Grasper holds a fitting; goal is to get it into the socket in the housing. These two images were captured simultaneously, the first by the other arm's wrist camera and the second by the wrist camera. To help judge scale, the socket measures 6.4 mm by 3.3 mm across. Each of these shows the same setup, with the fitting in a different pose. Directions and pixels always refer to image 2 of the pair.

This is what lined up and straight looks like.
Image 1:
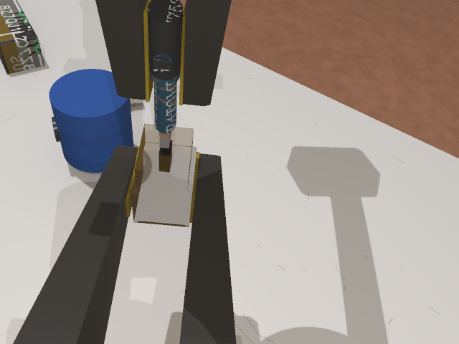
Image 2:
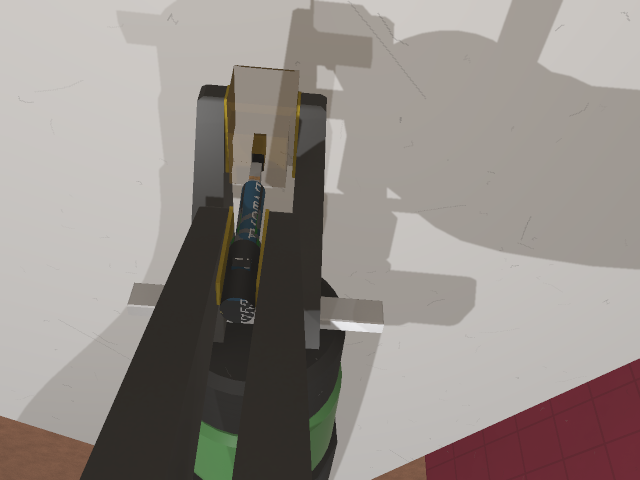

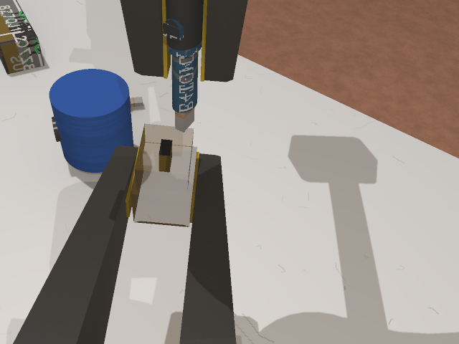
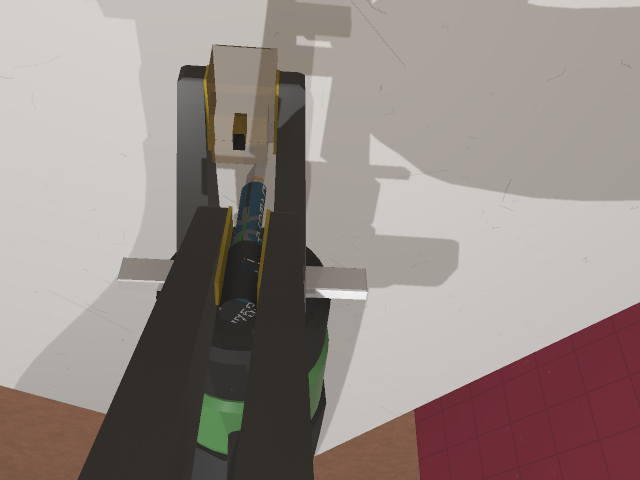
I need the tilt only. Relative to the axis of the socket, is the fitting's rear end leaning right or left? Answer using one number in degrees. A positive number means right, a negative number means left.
-2
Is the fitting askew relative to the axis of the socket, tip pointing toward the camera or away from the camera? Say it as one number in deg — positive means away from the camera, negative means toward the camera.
+4
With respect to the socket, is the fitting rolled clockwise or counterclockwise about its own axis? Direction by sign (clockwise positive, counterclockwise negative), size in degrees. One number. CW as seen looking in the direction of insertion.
+26
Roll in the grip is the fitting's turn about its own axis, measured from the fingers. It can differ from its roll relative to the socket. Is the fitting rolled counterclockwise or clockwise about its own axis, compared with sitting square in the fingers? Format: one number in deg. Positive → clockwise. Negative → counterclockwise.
+26
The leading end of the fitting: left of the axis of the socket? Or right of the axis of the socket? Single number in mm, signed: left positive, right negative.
-5.4
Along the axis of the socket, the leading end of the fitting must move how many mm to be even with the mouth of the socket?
10.1 mm

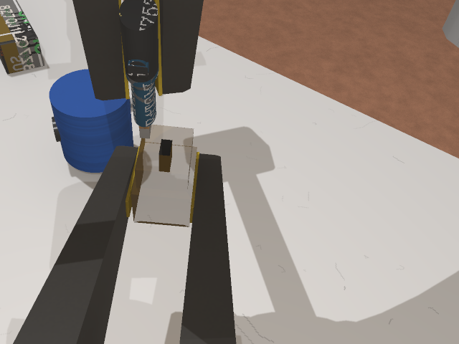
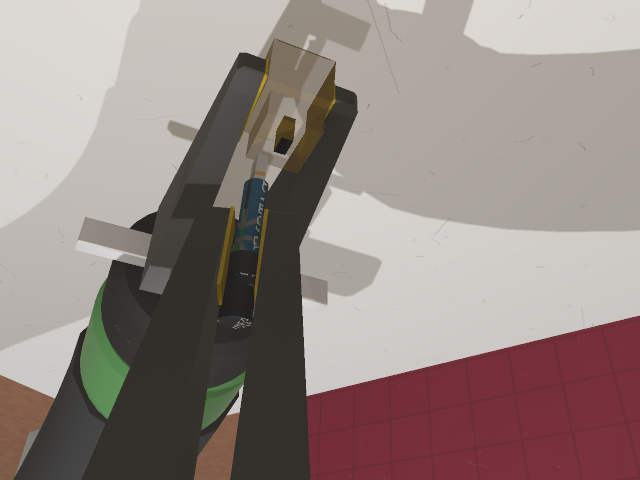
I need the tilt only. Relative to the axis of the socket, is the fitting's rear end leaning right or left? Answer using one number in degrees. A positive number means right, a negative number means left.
-1
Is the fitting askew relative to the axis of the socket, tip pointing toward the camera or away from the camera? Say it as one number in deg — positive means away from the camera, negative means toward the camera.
-10
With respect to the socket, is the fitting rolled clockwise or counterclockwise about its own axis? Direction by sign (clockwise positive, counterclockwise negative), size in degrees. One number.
-2
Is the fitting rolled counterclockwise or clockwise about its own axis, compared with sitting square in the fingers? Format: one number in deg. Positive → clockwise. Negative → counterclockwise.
+16
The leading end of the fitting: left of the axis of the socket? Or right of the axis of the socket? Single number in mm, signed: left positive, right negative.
+5.5
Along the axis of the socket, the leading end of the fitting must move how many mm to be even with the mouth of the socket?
6.7 mm

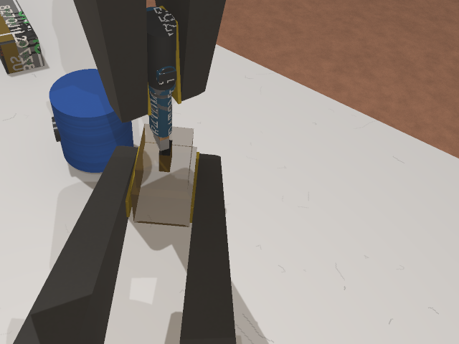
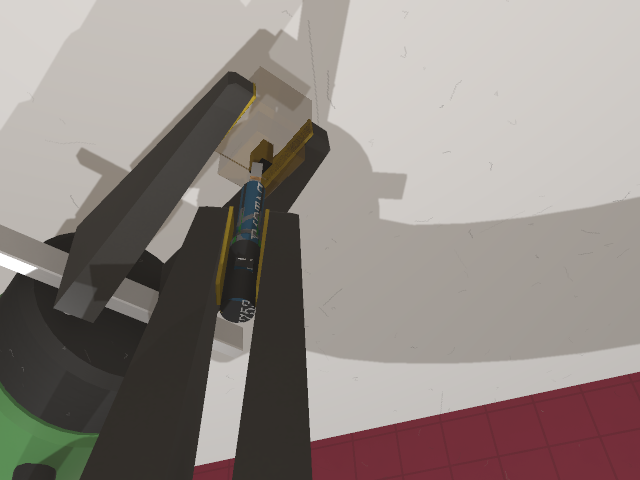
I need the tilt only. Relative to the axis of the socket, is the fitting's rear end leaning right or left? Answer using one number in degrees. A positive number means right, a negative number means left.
-2
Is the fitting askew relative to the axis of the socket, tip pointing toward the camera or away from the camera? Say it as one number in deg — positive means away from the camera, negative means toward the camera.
-4
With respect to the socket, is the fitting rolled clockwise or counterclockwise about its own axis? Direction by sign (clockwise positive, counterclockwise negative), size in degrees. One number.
-28
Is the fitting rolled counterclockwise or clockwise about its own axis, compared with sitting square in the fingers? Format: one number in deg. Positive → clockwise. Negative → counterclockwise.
+7
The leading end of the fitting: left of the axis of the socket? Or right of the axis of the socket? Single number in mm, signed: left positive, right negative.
+1.1
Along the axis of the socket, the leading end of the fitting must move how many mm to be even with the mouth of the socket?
1.8 mm

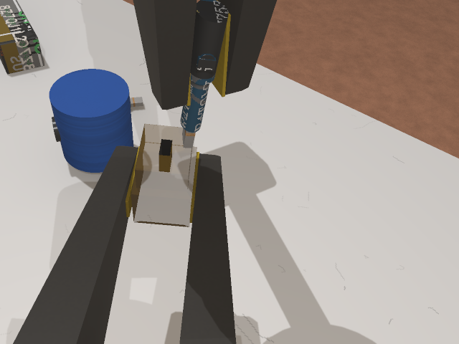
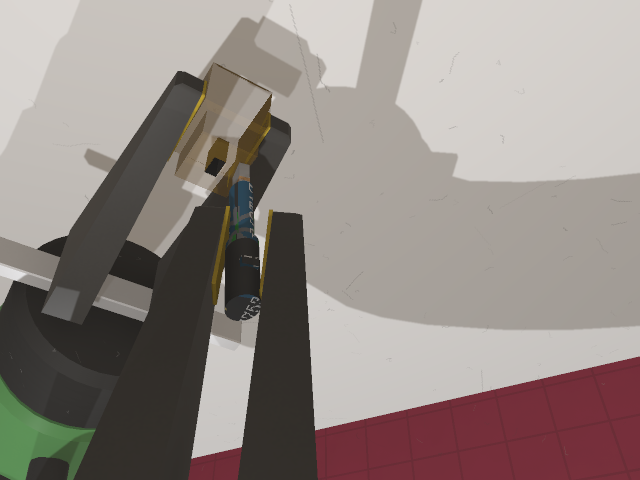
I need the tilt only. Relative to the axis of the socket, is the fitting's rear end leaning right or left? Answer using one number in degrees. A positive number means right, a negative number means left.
+6
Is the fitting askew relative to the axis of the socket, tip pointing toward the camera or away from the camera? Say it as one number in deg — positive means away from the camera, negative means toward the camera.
+2
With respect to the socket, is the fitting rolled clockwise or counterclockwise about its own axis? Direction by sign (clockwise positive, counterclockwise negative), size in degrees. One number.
-9
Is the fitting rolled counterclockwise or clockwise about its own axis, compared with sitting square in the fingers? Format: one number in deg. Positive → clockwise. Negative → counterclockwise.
+18
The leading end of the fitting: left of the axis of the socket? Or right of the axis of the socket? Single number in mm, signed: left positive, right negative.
-6.8
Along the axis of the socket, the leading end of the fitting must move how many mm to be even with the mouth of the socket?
0.4 mm
